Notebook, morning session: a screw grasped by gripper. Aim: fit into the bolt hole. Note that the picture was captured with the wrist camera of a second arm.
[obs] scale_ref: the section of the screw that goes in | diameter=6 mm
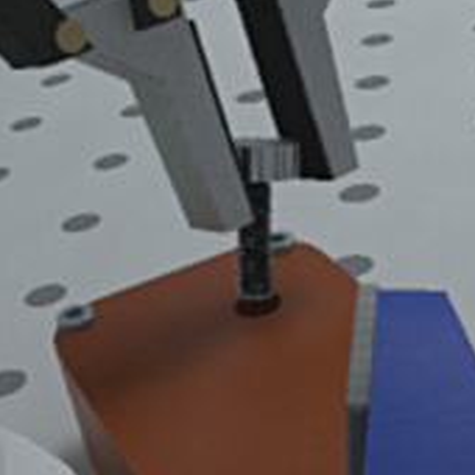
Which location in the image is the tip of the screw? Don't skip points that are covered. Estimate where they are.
(254, 296)
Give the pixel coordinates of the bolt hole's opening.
(257, 303)
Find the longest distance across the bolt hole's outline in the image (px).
45 px
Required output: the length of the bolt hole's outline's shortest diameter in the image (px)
22 px
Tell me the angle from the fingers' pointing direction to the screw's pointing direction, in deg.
19°
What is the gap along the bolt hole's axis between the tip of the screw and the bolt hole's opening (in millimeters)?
1.1 mm
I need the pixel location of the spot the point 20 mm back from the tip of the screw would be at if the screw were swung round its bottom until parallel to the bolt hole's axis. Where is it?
(230, 184)
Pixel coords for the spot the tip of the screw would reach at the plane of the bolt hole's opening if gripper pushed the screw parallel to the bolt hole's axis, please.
(255, 301)
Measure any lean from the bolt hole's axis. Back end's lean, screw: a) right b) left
a
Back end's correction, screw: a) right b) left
b
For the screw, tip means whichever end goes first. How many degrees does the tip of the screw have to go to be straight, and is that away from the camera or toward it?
17°, away from the camera
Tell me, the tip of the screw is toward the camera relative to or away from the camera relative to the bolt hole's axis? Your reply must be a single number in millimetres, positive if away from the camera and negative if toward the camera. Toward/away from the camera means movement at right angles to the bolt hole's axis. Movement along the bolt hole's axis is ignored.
+0.7
